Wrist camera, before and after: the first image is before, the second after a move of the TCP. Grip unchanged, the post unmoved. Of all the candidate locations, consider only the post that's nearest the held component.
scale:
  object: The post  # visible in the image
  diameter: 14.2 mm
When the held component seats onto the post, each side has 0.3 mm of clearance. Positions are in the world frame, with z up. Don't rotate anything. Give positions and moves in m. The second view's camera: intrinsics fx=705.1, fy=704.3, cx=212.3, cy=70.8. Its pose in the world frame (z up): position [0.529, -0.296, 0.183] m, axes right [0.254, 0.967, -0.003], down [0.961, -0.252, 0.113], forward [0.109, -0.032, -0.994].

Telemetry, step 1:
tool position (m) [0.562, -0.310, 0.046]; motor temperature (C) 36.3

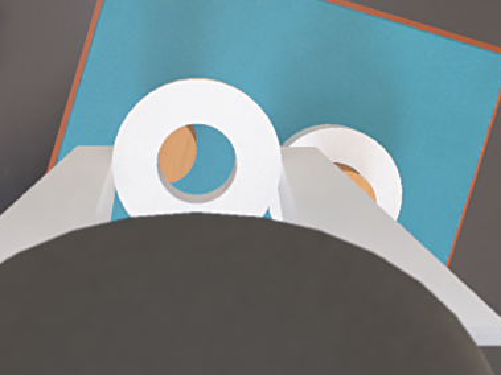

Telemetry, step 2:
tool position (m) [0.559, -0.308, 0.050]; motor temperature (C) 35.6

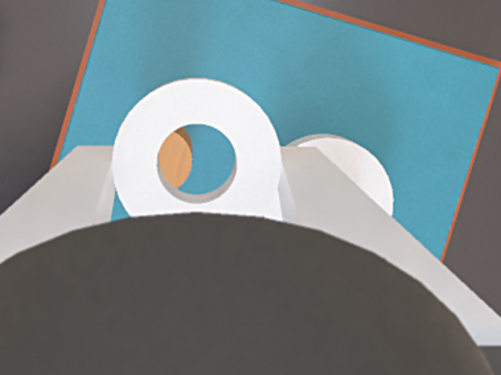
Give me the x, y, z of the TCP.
[0.559, -0.308, 0.050]
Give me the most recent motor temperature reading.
35.6 C
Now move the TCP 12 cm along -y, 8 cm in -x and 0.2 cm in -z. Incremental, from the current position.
[-0.080, -0.120, -0.002]
